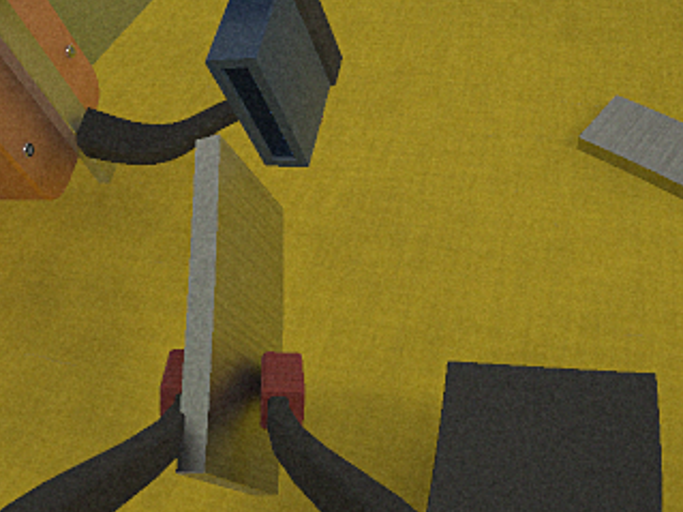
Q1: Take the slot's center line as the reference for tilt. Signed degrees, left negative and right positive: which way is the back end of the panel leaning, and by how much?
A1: +15°
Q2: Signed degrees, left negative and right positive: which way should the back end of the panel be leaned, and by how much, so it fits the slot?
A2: -15°
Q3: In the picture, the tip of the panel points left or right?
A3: left
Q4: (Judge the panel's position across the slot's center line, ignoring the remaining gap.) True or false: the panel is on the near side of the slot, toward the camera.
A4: True
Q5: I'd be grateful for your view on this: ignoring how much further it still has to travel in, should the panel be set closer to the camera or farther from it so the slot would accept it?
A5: farther
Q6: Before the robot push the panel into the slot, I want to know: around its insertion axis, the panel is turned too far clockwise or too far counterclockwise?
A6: Too far counterclockwise
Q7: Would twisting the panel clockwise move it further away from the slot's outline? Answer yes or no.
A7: No
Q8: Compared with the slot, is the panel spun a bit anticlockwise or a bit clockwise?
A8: anticlockwise
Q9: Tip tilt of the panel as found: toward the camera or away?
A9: As found, the tip is tilted 2° away from the camera.
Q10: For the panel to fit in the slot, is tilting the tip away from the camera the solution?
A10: No
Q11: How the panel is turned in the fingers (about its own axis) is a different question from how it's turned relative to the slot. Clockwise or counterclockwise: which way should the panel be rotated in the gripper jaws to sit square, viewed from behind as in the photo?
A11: Clockwise
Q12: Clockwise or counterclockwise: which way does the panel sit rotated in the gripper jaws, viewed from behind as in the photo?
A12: Counterclockwise
